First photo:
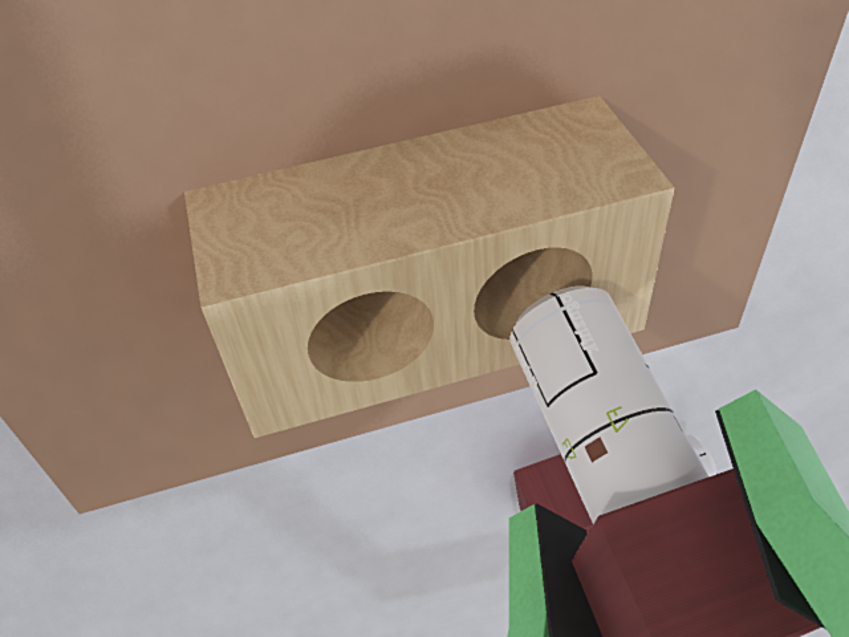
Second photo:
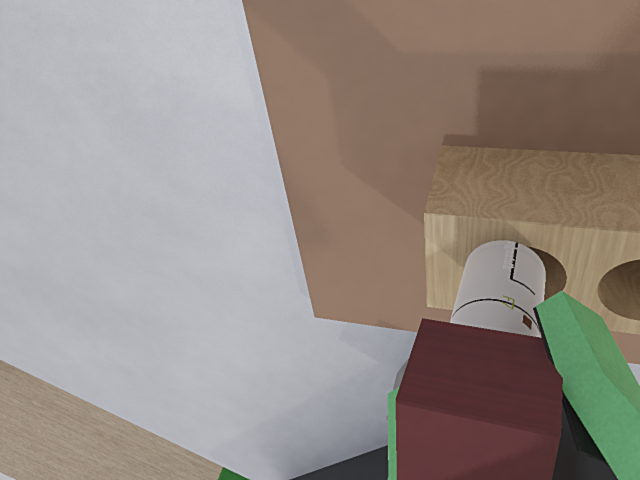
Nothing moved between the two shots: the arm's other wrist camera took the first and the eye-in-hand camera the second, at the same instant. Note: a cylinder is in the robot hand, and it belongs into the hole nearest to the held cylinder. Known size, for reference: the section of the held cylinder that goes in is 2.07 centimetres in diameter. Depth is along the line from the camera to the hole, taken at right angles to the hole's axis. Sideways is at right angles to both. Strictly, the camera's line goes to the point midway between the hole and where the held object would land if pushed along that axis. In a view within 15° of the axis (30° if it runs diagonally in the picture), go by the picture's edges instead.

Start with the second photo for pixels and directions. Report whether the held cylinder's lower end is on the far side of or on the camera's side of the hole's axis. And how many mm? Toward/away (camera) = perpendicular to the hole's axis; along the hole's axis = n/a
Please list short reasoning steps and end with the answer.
The second photo: tip at (505, 269), hole at (520, 277)
The first photo: tip at (556, 312), hole at (533, 295)
Let g be the gap along the axis, d the offset away from the second photo's camera, and s the offset to the right in the second photo
s ≈ -4.1 mm
In the second photo it looks -1.8 mm out along the axis: 0.73 g + 0.69 d + 0.01 s = -1.8
In the first photo it looks 4.9 mm out along the axis: 0.78 g - 0.59 d - 0.22 s = 4.9
Solving: g = 1.8 mm, d = -4.4 mm
=> Camera's side, 4.4 mm
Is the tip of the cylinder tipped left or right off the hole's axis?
Right
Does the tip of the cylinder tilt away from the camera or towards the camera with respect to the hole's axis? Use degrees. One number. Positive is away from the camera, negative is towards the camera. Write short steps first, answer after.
If it were straight, the cylinder would be seen about 46° from end-on
It's seen about 35° from end-on
Its tail end leans 46 - 35 = 11° towards the camera, so its tip points away from the camera
=> 11
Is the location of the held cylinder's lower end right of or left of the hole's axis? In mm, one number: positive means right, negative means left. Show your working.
Tip at (505, 269), hole at (520, 277)
Gap along the axis ≈ 1.8 mm
Pushed straight in, it lands at (505, 264)
Its miss has a component of 15.6 px left
Scale that way ≈ 3.84 px/mm
Offset = 15.6 / 3.84 = 4.1 mm
=> -4.1
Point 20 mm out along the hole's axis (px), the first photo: (576, 375)
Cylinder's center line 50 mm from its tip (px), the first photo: (681, 562)
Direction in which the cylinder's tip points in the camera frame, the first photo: [-0.32, -0.81, 0.49]
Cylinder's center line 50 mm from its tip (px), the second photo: (481, 405)
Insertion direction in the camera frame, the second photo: [0.28, -0.68, 0.67]
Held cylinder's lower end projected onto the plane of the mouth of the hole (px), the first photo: (552, 306)
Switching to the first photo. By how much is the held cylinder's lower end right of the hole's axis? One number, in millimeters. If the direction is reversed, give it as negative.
2.2
